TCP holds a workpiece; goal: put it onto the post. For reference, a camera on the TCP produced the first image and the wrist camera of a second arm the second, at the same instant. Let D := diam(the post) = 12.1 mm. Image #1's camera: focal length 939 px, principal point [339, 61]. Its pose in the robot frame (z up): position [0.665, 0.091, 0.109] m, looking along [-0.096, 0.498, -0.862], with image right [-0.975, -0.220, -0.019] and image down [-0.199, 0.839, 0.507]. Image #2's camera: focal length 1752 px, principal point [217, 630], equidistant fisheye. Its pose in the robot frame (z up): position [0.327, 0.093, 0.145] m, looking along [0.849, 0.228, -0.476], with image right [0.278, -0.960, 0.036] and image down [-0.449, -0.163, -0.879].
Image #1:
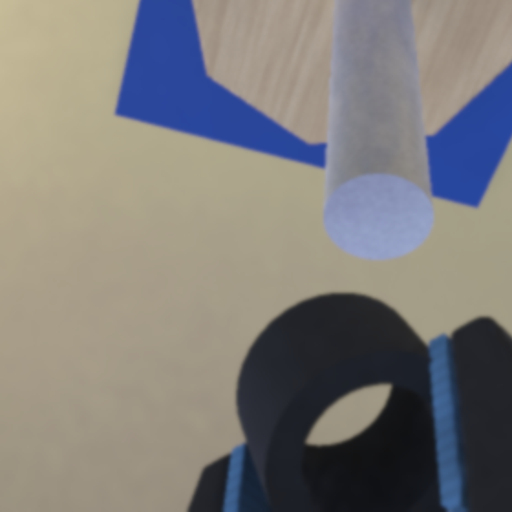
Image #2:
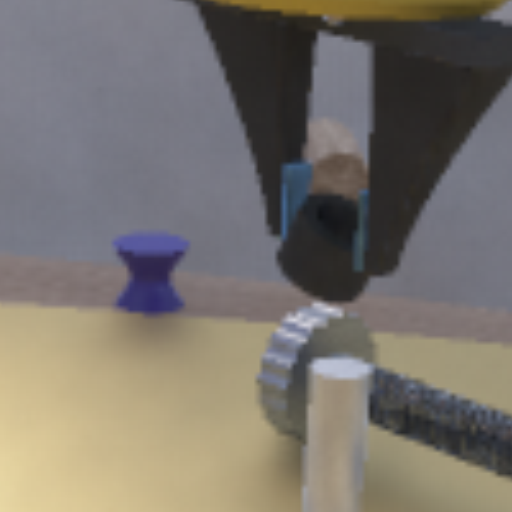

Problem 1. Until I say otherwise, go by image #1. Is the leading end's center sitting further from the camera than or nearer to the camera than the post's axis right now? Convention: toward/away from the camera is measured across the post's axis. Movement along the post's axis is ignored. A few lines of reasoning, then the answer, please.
Image #1: leading end at [331, 383], post at [378, 218]
Image #2: leading end at [319, 272], post at [341, 367]
Let g be the gap along the axis, d the offset away from image #1's camera, and s the offset to the right in image #1
s ≈ -4.7 mm
In image #1 it looks 15.6 mm out along the axis: 0.64 g + 0.77 d + 0.03 s = 15.6
In image #2 it looks 18.5 mm out along the axis: 0.94 g - 0.01 d - 0.34 s = 18.5
Solving: g = 18.0 mm, d = 5.4 mm
So: Further
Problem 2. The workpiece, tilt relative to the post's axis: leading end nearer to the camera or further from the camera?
Further
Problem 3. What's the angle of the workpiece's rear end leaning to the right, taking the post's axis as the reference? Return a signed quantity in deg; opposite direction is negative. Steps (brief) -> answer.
Leading end at [331, 383]
10 mm back along its center line: [363, 438]
If it were straight, that would be at [327, 476]
The difference has a component of 35.6 px to the right
At about 11.59 px/mm, that's 35.6 / 11.59 = 3.1 mm
Its rear end leans asin(3.1 / 10) = 18° that way, so its leading end points to the left
So: 18
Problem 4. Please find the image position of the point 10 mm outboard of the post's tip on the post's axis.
[379, 282]
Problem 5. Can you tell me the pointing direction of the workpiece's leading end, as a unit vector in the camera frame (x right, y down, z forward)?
[-0.29, -0.14, 0.95]
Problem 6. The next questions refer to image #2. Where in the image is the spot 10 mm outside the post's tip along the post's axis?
[344, 319]
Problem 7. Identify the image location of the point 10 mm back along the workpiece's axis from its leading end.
[340, 234]
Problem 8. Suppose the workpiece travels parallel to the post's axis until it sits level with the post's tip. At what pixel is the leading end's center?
[314, 358]
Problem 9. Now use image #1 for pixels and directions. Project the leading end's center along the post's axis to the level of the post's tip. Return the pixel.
[335, 254]
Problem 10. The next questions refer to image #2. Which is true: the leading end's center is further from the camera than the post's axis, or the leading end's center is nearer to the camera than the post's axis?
Further
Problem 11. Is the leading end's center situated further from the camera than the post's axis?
Yes
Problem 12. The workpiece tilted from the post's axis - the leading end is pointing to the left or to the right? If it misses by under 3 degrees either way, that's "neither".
Left
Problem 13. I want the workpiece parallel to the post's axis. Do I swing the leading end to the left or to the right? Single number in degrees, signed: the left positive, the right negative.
-21
